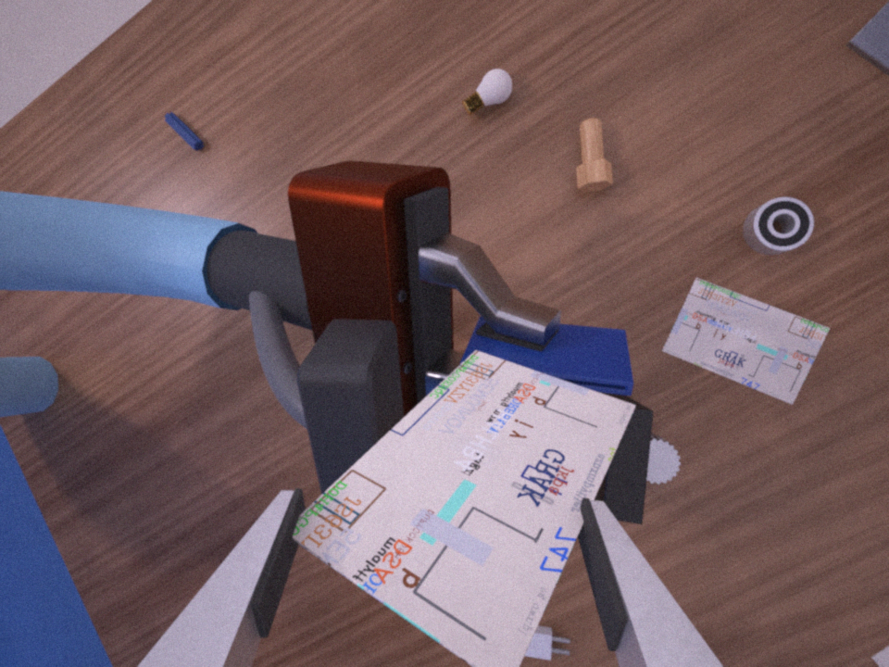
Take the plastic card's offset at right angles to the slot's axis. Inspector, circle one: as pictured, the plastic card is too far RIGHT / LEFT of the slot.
Right

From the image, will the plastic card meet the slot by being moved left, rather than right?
Yes

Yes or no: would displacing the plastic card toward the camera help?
No

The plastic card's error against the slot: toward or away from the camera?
Toward

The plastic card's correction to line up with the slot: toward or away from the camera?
Away

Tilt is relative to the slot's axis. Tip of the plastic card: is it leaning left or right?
Right.

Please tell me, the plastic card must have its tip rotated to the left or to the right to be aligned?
To the left.

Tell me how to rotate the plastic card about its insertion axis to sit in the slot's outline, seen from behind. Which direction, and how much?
Counterclockwise, 3 degrees
